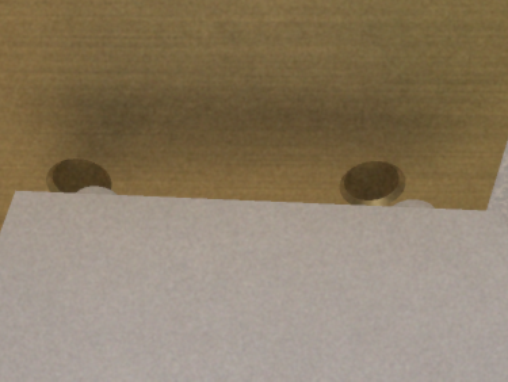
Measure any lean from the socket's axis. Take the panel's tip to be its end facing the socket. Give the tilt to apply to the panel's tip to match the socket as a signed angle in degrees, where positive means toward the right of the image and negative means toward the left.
-2.6°
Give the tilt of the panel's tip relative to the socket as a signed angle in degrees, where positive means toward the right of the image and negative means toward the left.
+2.6°
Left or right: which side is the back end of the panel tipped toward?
Left
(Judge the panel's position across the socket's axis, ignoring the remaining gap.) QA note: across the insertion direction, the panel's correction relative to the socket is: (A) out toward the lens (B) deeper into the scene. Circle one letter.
B
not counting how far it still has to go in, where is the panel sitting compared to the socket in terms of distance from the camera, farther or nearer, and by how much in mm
nearer, 2 mm
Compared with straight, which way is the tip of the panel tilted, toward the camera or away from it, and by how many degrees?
Away from the camera, 3.4°
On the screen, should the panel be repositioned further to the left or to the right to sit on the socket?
It should be repositioned further to the left.
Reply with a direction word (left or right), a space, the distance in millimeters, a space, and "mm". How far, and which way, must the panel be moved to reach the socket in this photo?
left 4 mm
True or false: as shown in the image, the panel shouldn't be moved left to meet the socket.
False
